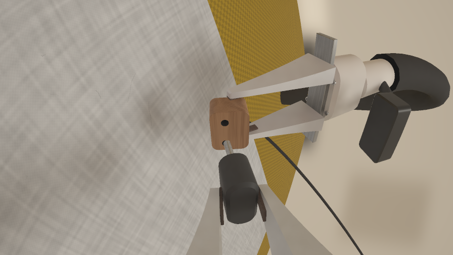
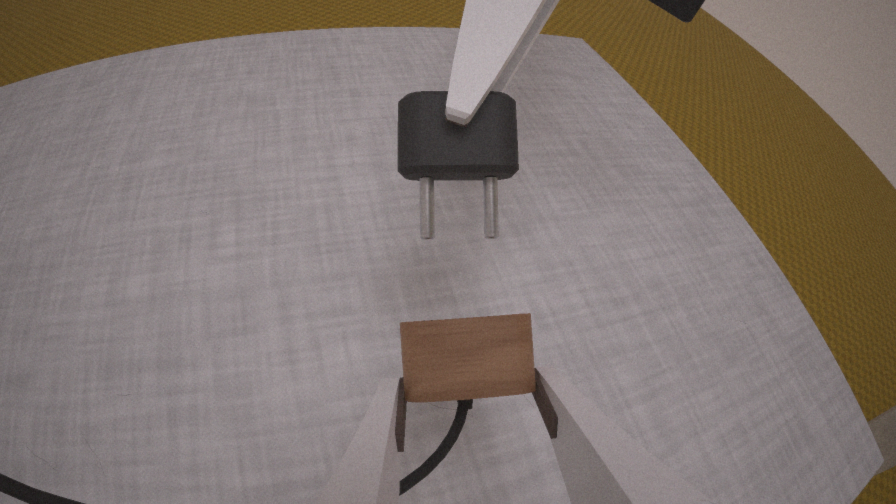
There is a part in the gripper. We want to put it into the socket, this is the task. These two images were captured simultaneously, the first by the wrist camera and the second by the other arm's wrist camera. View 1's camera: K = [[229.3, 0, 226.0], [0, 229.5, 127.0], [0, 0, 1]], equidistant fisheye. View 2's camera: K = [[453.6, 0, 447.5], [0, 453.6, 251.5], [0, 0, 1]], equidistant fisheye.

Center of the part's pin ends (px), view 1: x=227, y=153
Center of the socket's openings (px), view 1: x=225, y=133
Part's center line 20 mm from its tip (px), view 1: x=233, y=175
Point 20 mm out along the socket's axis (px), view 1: x=226, y=152
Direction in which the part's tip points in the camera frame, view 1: [-0.18, -0.56, 0.81]
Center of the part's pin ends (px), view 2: x=459, y=238
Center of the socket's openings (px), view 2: x=459, y=318
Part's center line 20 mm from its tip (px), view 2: x=458, y=172
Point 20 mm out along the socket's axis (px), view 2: x=454, y=250
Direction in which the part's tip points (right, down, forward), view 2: [0.02, 1.00, -0.01]
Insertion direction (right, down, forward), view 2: [0.07, 0.99, -0.14]
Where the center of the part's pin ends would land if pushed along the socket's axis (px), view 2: x=465, y=317
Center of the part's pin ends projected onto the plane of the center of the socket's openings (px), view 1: x=225, y=131
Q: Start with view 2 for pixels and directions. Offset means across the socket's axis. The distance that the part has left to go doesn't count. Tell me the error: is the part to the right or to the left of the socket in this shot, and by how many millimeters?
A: To the right, 1.7 millimeters
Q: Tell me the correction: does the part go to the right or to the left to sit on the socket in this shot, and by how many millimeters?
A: To the left, 1.7 millimeters
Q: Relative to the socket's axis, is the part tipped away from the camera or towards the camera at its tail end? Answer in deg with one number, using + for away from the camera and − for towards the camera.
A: -7
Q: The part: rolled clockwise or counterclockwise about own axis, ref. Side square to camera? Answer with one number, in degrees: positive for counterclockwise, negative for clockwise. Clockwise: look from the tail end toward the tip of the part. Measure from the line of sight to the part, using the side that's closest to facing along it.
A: 3
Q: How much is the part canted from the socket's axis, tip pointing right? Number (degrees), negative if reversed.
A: -3
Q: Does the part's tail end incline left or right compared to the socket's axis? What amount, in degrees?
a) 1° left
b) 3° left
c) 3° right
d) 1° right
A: c
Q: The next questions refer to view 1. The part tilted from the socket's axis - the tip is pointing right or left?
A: Left
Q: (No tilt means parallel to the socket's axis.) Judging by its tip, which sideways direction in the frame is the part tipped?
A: Left
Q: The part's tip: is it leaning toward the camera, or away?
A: away
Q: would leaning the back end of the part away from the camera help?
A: yes
